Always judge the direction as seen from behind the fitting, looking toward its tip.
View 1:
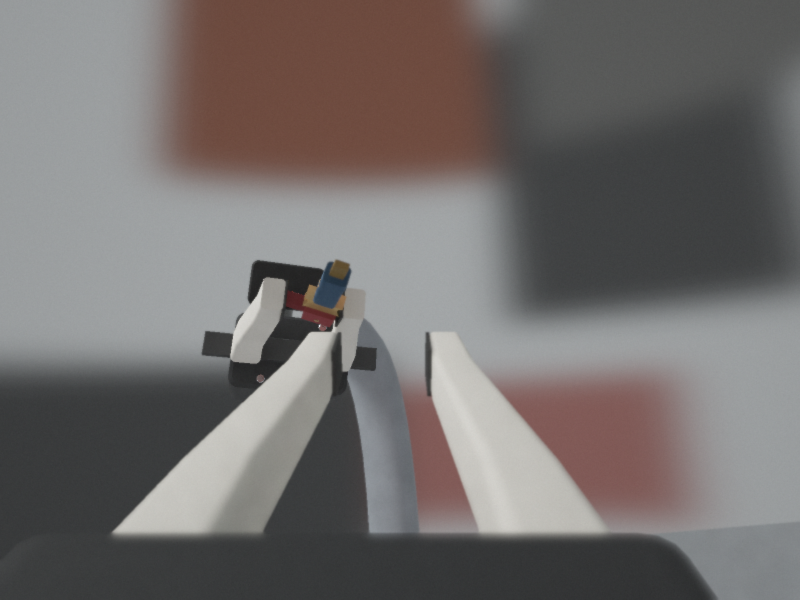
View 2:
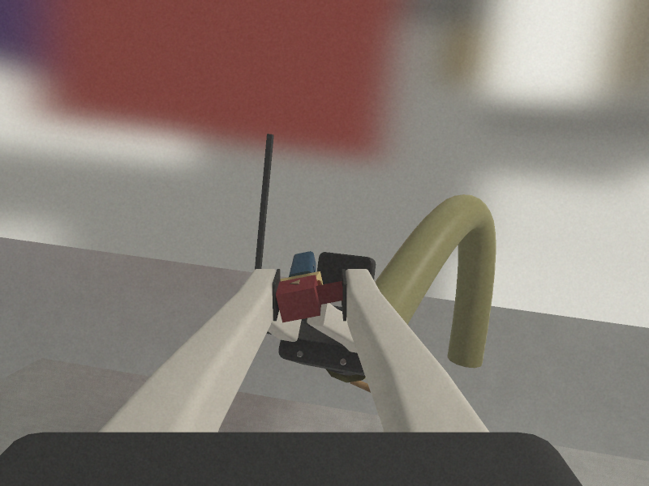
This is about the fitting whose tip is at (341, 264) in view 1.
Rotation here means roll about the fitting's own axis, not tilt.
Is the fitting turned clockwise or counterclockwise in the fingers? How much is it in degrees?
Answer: counterclockwise, 11 degrees
